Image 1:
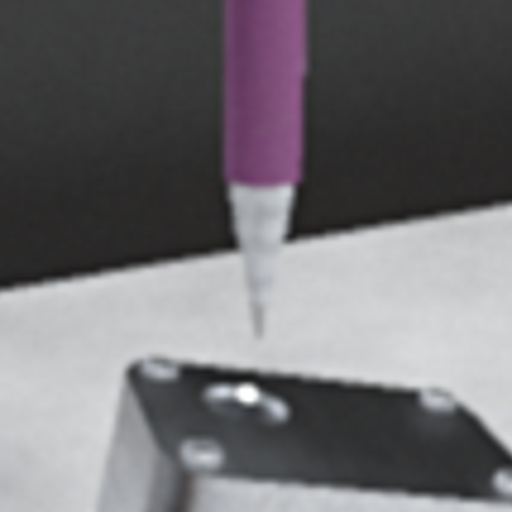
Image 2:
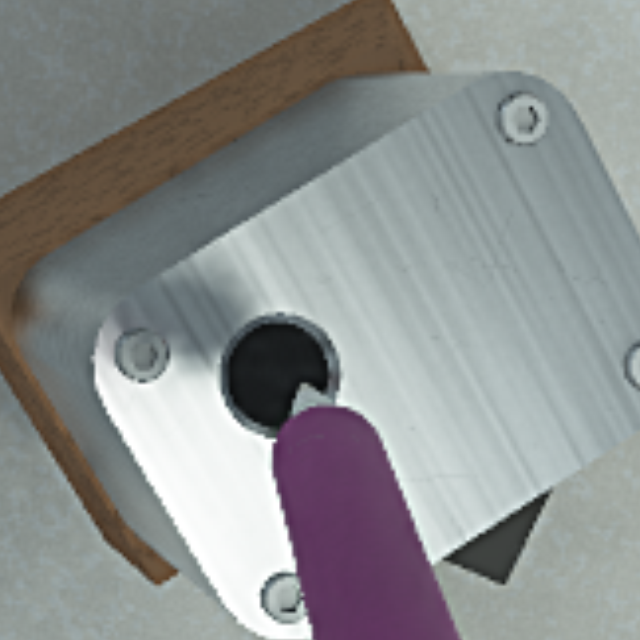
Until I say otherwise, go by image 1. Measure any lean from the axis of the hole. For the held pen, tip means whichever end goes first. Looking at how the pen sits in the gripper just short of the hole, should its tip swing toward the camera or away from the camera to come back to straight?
Its tip should swing 7.0° toward the camera.
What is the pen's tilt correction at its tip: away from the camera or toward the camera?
The tip needs 7.0° toward the camera.
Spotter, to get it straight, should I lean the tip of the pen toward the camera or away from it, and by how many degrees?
Toward the camera, 7.0°
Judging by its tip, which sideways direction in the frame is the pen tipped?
Right
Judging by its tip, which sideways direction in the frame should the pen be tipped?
Left
